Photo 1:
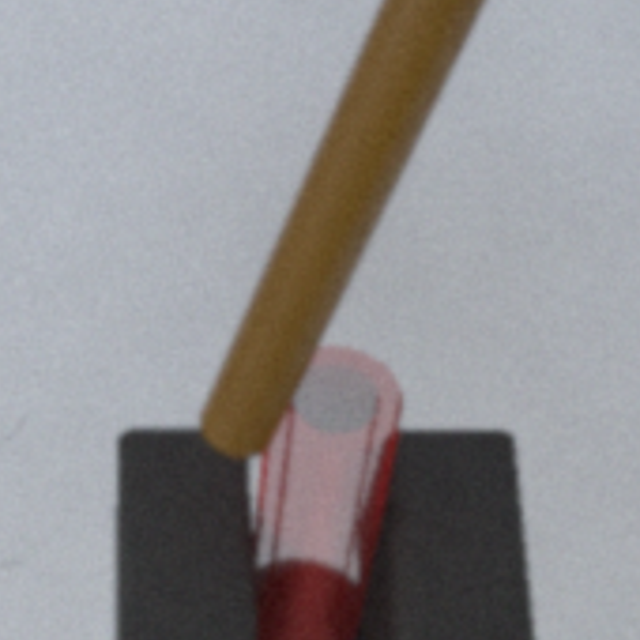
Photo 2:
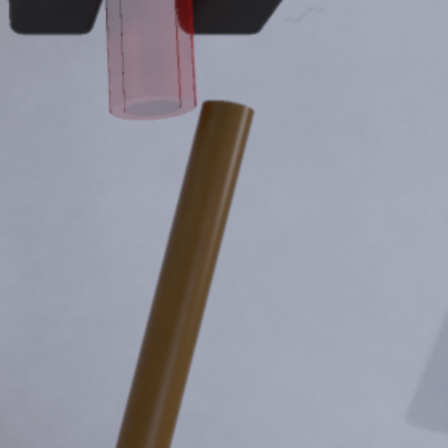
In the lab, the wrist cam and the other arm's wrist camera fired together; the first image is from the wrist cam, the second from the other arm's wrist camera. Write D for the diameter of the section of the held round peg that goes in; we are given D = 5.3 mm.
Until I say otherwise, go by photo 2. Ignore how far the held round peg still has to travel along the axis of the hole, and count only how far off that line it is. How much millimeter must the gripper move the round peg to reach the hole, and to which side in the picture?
7.7 mm to the left
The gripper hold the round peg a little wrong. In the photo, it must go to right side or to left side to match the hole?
Left side
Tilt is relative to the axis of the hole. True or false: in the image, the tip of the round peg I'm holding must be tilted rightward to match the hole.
False
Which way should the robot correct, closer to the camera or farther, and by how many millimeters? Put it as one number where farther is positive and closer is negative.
+0.7 mm
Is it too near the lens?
Yes
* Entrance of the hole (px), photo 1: x=335, y=397
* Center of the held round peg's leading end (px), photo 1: x=236, y=428
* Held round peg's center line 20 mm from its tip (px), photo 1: x=336, y=210
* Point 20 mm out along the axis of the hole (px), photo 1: x=366, y=200
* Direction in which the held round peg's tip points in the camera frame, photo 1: [-0.26, 0.67, 0.69]
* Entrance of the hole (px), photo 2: x=152, y=108
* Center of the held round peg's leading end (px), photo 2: x=228, y=107
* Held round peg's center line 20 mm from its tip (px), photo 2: x=181, y=292
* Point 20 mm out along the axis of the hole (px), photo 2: x=160, y=291
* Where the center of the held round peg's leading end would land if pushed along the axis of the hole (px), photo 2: x=227, y=99
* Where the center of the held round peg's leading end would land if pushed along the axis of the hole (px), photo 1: x=235, y=435
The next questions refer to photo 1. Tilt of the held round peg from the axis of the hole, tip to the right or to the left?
Left
